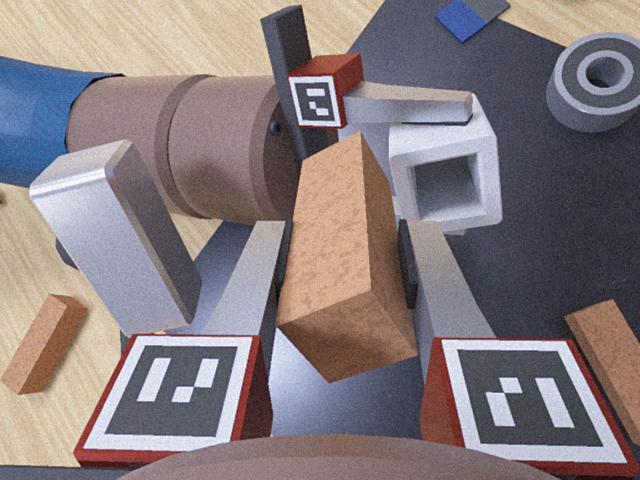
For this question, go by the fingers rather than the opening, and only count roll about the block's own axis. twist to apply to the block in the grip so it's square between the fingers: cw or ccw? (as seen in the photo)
cw
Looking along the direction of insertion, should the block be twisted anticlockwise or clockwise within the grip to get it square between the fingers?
clockwise
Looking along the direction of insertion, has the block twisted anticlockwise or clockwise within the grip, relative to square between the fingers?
anticlockwise
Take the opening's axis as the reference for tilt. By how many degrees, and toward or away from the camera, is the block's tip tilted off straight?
2 degrees, toward the camera.
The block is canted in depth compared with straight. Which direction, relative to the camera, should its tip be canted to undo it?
Away from the camera
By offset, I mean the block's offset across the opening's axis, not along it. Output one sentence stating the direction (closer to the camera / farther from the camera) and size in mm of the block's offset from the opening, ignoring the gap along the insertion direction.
The block is 12.2 mm closer to the camera.
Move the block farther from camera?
Yes
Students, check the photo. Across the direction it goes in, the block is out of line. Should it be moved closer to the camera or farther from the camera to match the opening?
Farther
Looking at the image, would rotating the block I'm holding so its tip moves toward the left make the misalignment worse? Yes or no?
Yes
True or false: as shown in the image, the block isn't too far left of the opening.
False
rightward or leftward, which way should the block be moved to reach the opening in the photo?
rightward
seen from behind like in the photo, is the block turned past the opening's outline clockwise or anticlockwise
anticlockwise
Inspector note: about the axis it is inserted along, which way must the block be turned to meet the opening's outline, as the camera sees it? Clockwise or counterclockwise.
clockwise
